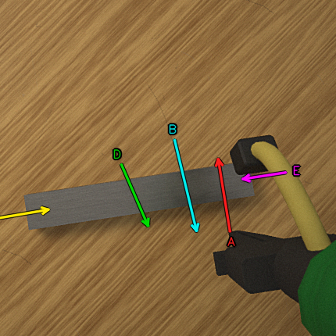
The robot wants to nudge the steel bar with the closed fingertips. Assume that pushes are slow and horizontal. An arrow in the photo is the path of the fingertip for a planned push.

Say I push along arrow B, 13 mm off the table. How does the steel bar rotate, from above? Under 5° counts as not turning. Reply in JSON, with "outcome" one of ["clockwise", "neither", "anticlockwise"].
{"outcome": "clockwise"}
